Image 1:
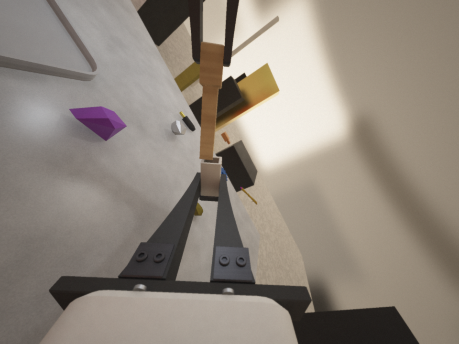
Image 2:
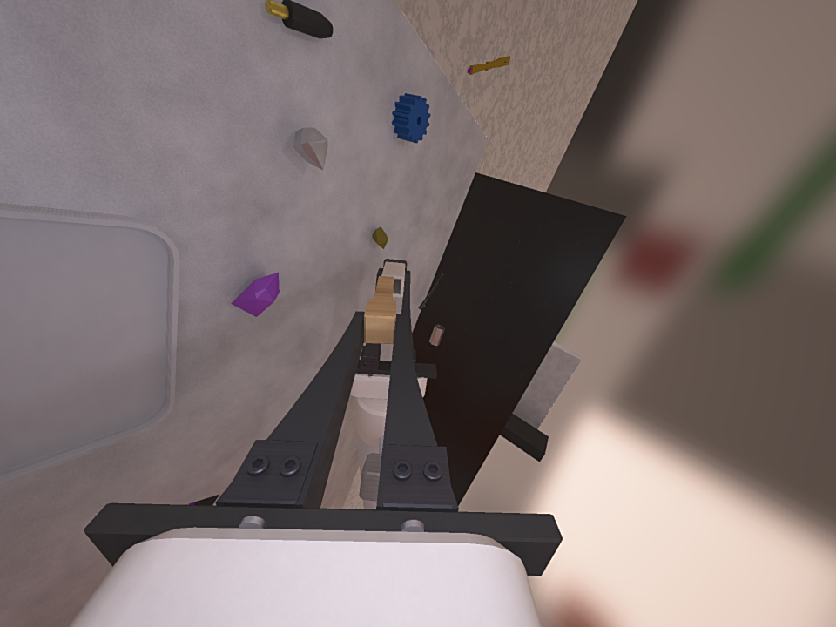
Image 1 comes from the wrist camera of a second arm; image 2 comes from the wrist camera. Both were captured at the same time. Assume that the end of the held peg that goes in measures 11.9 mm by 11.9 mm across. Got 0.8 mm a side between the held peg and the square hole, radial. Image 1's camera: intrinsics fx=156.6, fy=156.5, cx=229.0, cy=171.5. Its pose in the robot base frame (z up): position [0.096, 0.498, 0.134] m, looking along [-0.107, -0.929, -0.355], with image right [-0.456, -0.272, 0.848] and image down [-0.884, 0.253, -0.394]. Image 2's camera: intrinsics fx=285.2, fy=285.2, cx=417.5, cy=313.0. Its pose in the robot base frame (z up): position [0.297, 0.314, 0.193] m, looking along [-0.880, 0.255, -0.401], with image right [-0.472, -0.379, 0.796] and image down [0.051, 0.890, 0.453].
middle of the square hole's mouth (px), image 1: (211, 159)
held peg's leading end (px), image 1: (206, 157)
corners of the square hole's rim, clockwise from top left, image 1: (205, 156), (219, 157), (218, 163), (203, 162)
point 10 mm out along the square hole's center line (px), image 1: (212, 149)
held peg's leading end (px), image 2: (386, 283)
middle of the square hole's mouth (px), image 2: (392, 286)
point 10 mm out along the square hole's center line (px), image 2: (391, 290)
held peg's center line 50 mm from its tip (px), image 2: (383, 305)
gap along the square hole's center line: 0.8 mm
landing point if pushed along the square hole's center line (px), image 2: (386, 283)
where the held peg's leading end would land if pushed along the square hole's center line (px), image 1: (206, 158)
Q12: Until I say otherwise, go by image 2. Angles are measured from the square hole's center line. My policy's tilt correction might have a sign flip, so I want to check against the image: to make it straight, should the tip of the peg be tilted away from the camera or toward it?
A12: The tip should be tilted toward the camera.
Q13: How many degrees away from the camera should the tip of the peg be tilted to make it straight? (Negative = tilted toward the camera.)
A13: -5°
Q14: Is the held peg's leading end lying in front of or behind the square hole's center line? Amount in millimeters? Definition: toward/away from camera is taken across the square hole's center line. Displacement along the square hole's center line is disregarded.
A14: in front, 1.8 mm
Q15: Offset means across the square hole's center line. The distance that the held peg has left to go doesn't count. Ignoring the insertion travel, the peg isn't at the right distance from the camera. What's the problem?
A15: It's too close to the camera.
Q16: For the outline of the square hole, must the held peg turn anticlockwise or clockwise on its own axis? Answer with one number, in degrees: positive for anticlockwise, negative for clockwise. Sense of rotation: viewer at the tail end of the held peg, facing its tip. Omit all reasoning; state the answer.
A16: -1
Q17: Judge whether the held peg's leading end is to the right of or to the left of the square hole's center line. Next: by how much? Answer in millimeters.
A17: left, 5.5 mm
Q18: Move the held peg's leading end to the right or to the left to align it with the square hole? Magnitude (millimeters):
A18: right, 5.5 mm
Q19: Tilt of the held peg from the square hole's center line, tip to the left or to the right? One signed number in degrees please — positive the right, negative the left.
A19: -1
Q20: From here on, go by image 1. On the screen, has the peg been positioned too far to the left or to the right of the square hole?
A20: It has been positioned too far to the left.
